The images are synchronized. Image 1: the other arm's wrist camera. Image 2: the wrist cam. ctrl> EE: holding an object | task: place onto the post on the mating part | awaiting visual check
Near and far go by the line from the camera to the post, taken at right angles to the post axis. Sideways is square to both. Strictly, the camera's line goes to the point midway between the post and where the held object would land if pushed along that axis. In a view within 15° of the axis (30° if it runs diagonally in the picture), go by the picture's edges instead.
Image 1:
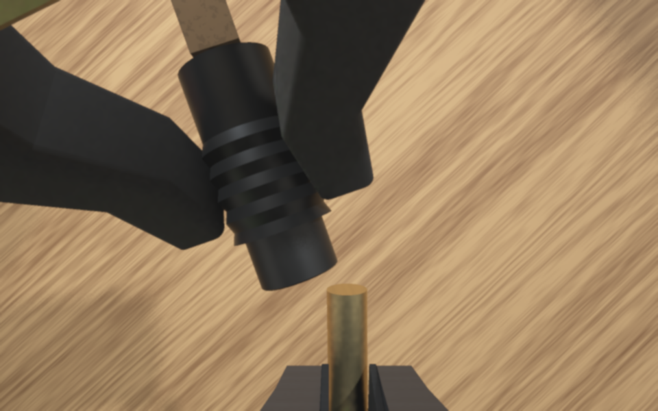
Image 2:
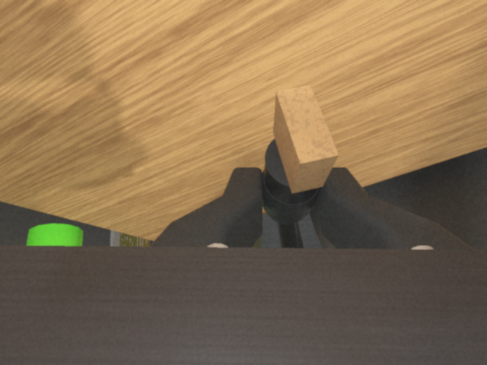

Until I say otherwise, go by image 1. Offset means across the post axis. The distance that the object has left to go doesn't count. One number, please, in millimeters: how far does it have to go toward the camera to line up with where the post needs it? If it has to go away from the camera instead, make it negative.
-5.9 mm
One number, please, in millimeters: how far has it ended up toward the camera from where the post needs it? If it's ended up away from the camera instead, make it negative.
+5.9 mm
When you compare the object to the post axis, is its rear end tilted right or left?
left
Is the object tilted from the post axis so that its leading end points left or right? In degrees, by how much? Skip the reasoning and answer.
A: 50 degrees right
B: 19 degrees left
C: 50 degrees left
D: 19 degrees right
D
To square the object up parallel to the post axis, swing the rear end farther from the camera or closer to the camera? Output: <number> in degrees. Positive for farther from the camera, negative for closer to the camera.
-2
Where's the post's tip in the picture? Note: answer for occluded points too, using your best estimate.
x=346, y=289
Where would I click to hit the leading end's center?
x=300, y=275
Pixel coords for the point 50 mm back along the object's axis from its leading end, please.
x=207, y=14
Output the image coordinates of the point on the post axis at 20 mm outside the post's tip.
x=345, y=189
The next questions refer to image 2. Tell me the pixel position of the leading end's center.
x=284, y=206
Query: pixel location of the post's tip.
x=297, y=195
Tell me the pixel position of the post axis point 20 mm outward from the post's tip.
x=320, y=176
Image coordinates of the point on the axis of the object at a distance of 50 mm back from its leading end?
x=301, y=139
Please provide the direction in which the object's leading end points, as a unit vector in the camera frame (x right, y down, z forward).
[0.04, 0.40, 0.92]
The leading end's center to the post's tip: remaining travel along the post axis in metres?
0.0045 m
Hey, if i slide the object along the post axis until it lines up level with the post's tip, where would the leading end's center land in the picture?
x=280, y=209
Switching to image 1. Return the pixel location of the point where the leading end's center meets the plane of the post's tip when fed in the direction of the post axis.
x=300, y=299
